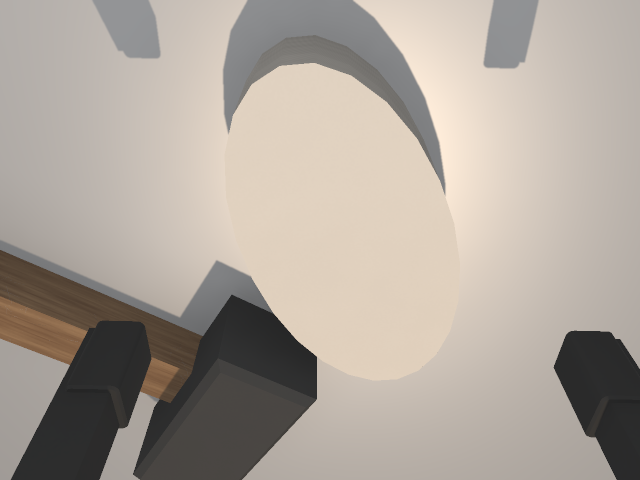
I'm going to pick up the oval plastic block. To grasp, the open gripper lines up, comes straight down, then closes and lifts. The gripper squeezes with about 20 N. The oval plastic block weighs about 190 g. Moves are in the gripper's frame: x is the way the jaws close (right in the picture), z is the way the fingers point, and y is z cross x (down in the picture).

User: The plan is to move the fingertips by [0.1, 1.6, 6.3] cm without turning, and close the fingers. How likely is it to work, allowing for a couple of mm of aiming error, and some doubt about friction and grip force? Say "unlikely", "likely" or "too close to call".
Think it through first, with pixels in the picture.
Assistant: Open fingertips: [209, 243] and [481, 249]
Their height above the table: 2.6 cm
Way in: clear.
The fingers overlap it by 0.5 cm from their tips.
Width at the pads: 7.3 cm
Once gripped, the pads press on it about 10° from head-on.
Weight: about 190 g
Center of mass: [347, 227], 0.2 cm horizontally from the middle of where it's gripped
The pads can hold that.
Answer: likely
